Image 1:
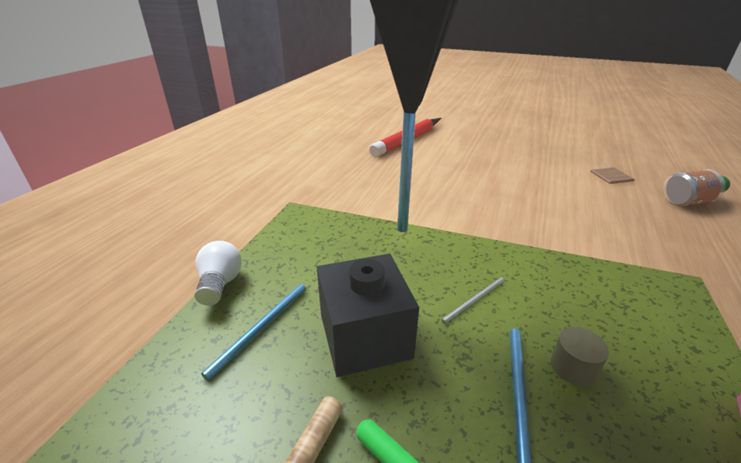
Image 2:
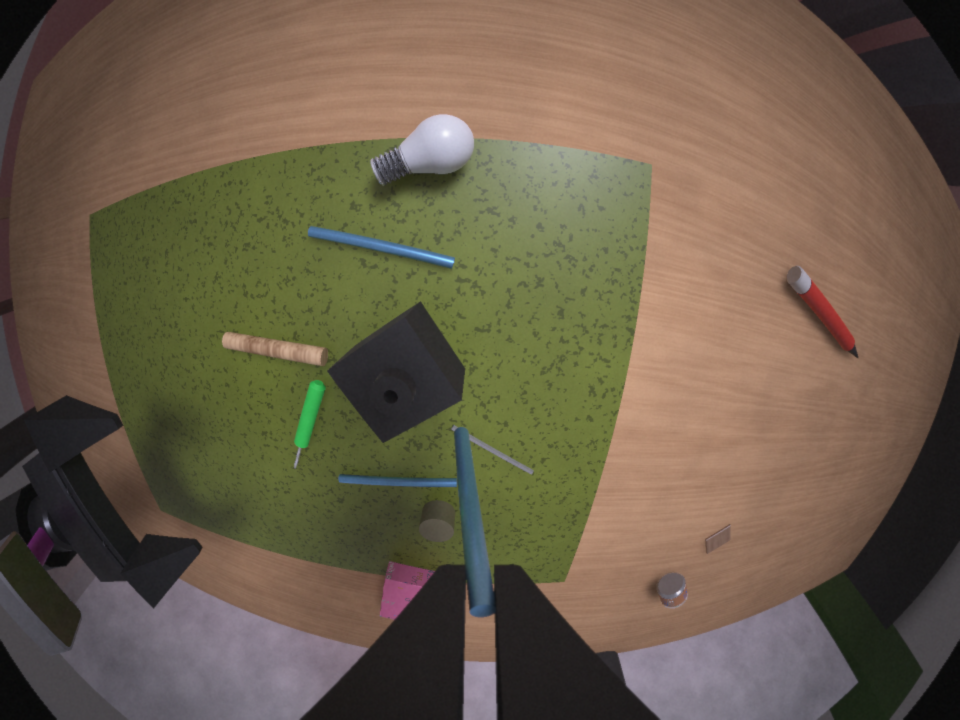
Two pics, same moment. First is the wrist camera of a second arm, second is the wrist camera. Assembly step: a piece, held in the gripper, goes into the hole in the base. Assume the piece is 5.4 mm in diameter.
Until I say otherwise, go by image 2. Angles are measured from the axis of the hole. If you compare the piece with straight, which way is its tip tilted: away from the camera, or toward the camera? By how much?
Away from the camera, 3 degrees
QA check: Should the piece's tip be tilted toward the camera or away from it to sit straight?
The tip should be tilted 3° toward the camera.
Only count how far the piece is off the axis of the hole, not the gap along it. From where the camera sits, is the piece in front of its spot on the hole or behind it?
behind
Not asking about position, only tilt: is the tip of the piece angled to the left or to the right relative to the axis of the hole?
Left
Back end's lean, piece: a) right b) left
a
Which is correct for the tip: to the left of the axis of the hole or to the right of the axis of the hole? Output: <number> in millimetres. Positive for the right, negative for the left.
29
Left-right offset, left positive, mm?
-29 mm
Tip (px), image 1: (402, 229)
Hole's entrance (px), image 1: (367, 269)
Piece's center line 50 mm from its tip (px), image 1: (408, 131)
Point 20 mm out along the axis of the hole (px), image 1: (367, 235)
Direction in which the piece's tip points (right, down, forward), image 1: [-0.01, 0.88, 0.47]
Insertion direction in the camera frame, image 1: [0.00, 0.83, 0.55]
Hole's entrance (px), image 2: (390, 396)
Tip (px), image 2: (461, 433)
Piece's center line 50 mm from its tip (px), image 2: (473, 534)
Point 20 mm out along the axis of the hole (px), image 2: (376, 422)
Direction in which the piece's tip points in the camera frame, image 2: [-0.10, -0.31, 0.94]
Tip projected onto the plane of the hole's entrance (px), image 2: (462, 423)
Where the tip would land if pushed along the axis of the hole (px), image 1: (401, 241)
